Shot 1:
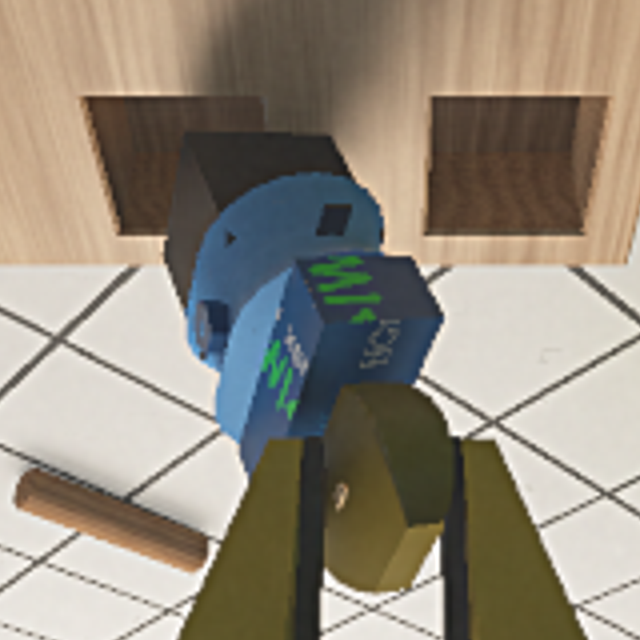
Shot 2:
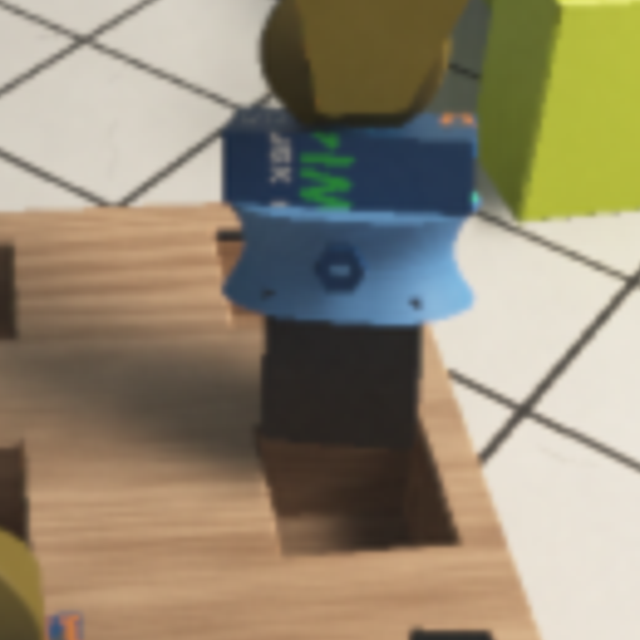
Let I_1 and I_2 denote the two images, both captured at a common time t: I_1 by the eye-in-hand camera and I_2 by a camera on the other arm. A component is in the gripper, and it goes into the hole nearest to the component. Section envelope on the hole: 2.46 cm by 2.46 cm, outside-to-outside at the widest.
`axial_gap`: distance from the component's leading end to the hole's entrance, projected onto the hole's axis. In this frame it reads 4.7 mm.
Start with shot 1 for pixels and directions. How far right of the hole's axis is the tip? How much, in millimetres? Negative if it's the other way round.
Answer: 8
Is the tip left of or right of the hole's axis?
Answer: right
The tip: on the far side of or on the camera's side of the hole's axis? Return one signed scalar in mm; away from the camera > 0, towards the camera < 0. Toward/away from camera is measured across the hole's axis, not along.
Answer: -2
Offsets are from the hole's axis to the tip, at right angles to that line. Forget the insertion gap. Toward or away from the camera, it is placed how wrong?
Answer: Too much toward the camera
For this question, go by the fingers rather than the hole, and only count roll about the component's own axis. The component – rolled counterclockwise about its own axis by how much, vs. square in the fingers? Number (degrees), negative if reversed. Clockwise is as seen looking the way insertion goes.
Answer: -18
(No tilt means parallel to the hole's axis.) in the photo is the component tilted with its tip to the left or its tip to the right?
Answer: left
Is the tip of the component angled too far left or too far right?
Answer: Too far left
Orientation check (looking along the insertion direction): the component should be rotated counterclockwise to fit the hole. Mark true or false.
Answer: True
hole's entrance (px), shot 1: (186, 171)
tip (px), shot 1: (242, 192)
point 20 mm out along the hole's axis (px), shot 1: (171, 268)
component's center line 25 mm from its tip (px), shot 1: (297, 312)
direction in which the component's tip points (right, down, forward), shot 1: [-0.36, -0.78, 0.51]
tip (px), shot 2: (343, 417)
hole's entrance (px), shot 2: (352, 483)
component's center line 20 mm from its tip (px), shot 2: (347, 287)
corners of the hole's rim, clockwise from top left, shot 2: (255, 428), (416, 418), (456, 541), (282, 554)
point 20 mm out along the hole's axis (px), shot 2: (366, 379)
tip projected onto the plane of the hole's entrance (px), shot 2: (341, 440)
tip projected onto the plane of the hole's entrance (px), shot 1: (245, 170)
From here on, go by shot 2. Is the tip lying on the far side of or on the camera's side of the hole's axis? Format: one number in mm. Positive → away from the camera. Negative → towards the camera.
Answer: 8
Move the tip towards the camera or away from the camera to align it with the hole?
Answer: towards
